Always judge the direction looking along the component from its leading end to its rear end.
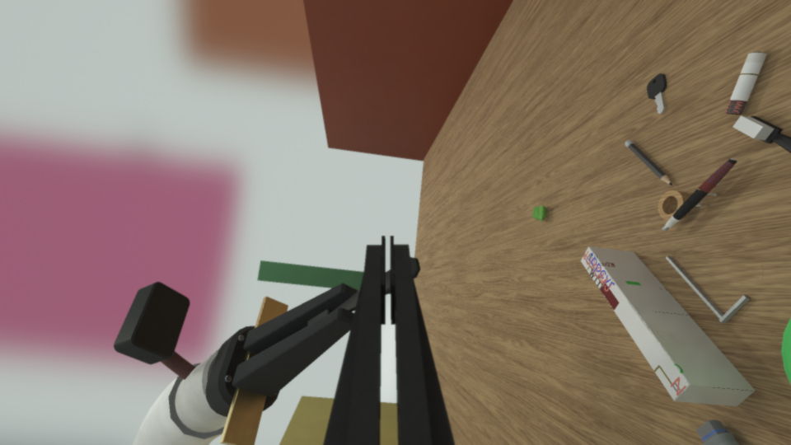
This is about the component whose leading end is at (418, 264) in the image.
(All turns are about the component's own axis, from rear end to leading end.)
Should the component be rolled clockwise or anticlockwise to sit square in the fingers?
Clockwise

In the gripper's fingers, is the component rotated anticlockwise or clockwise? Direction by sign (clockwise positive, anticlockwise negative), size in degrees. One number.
-15.5
